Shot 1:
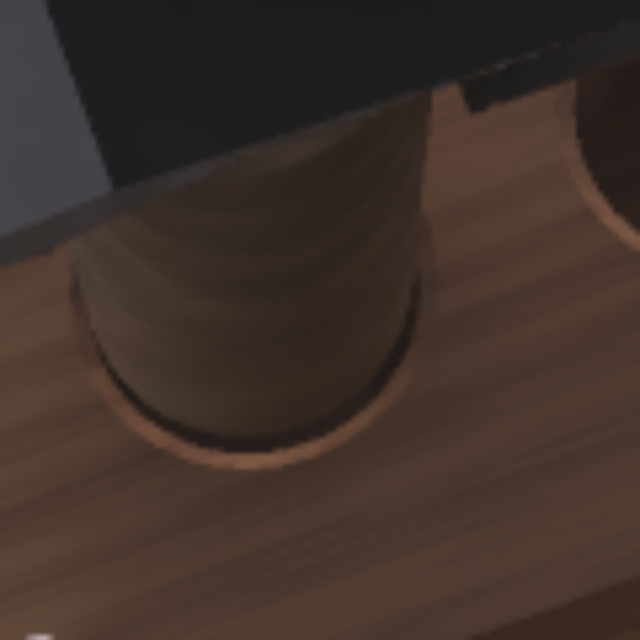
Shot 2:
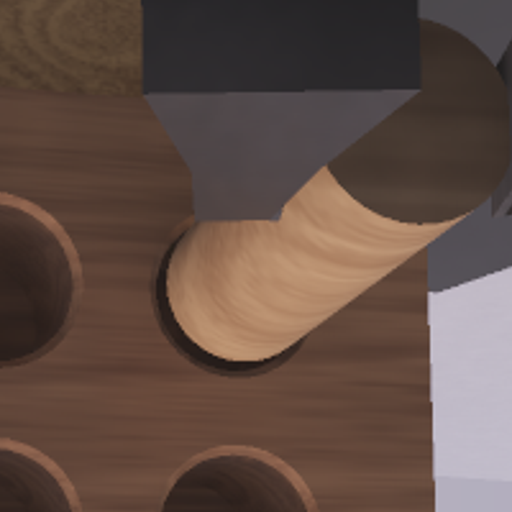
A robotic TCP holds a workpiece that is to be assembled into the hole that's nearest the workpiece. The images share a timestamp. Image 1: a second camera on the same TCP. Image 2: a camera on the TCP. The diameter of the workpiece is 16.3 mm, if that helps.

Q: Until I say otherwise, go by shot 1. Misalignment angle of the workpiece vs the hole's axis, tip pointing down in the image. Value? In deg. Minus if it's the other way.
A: 1
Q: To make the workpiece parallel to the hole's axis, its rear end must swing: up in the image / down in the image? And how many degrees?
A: 1 deg down
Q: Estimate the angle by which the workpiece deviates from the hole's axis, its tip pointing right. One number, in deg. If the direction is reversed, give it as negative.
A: -3
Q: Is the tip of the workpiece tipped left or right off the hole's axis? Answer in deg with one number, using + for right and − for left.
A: -3
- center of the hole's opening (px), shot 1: [251, 288]
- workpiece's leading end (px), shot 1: [248, 277]
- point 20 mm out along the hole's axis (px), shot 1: [221, 194]
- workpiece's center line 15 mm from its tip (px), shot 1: [240, 201]
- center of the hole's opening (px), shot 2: [234, 292]
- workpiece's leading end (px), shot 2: [241, 286]
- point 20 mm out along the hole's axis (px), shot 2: [299, 239]
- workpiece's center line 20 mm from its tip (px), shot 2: [298, 231]
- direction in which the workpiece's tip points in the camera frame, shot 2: [-0.18, 0.12, 0.98]
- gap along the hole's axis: 2.6 mm
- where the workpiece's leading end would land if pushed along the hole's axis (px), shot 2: [234, 292]
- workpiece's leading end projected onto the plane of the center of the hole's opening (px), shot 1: [251, 288]
